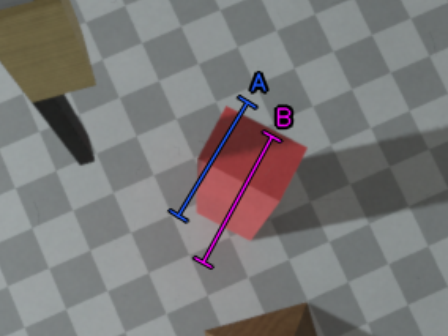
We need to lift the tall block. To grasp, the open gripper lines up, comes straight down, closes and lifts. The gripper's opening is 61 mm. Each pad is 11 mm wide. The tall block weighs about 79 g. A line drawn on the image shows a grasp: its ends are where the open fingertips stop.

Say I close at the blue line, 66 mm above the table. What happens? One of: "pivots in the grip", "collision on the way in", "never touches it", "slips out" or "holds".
holds
